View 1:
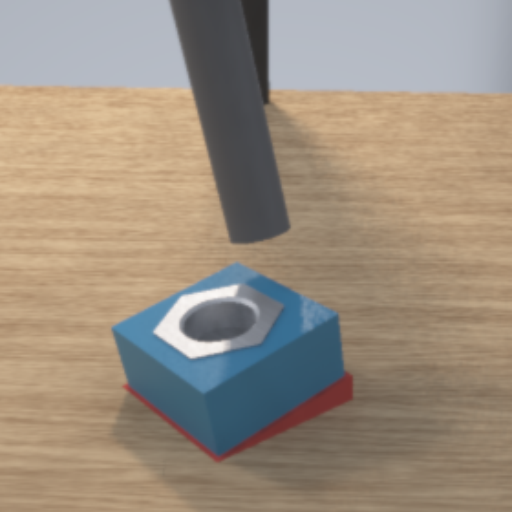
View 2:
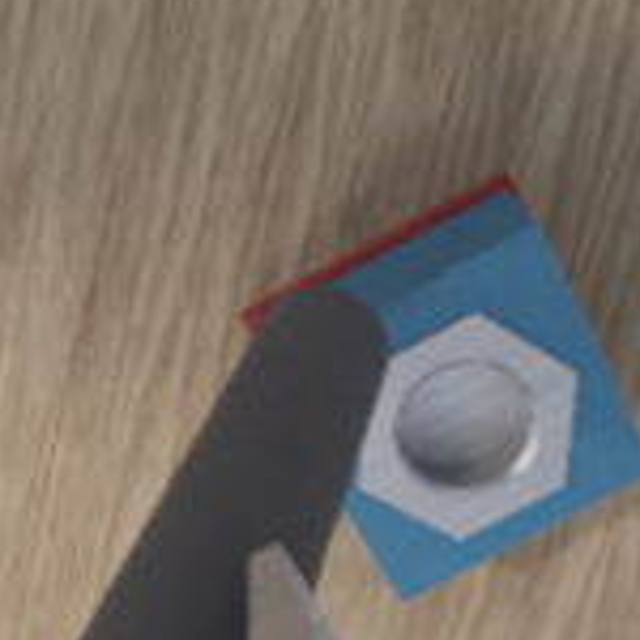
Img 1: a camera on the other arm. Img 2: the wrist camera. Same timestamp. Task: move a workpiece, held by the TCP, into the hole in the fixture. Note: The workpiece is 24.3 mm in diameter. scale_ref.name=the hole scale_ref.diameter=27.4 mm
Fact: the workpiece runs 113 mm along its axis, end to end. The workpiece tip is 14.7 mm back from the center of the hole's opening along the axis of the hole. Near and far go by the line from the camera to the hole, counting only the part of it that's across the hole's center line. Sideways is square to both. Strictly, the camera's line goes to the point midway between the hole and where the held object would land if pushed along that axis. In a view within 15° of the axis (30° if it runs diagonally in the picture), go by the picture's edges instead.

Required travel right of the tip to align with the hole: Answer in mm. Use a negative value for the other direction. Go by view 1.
-21

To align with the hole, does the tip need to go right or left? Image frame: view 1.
left

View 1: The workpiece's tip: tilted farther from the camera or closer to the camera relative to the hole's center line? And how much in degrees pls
14 degrees closer

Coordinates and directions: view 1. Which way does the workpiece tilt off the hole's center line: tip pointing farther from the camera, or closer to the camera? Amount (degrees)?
14 degrees closer

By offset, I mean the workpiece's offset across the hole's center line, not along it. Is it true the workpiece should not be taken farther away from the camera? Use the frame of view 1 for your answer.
Yes

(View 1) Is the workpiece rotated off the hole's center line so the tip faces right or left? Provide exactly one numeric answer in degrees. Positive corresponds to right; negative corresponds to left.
4

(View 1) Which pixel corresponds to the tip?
(260, 234)

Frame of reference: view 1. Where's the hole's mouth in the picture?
(219, 318)

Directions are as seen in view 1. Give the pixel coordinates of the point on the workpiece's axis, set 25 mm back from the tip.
(245, 170)

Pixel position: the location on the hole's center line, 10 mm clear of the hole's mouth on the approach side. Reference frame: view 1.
(214, 295)

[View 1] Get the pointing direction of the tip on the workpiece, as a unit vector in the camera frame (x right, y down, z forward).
[0.22, 0.90, 0.38]

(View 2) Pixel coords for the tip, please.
(323, 349)

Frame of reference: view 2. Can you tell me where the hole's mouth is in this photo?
(467, 430)

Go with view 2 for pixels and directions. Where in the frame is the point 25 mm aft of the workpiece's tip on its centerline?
(297, 407)

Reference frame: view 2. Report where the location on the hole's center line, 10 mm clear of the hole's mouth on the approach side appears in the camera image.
(477, 450)

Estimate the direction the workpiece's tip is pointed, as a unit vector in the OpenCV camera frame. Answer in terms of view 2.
[0.18, -0.44, 0.88]

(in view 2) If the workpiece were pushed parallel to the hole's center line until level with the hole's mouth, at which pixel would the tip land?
(317, 323)

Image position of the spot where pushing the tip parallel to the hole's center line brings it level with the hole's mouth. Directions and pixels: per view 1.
(265, 267)

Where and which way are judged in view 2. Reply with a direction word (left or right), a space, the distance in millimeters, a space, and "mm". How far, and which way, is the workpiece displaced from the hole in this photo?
left 20 mm

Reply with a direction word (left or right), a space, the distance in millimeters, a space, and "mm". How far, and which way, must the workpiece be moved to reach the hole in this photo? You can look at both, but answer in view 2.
right 20 mm
